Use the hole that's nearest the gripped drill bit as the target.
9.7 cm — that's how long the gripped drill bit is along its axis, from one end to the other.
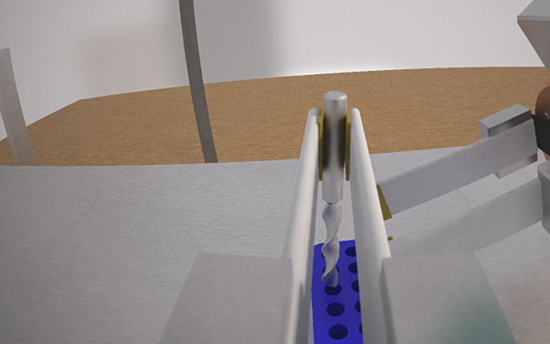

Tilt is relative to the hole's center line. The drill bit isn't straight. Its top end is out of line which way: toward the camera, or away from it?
toward
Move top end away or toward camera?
away
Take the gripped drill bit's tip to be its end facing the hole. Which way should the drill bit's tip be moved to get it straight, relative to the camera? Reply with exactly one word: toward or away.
toward
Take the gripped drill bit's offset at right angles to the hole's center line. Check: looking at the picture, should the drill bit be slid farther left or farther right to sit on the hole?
Farther right
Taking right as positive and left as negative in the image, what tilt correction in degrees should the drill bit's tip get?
4.7°
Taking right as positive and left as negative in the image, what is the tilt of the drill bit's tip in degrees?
-4.7°
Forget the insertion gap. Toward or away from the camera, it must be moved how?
Toward the camera
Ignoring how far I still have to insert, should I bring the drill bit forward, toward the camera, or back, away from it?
I should bring it forward.
